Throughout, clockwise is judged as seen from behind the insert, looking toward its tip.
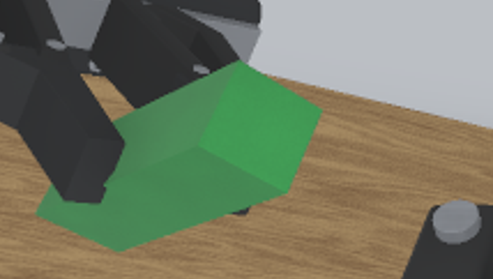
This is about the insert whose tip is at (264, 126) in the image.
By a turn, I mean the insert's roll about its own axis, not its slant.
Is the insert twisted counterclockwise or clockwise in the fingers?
Counterclockwise
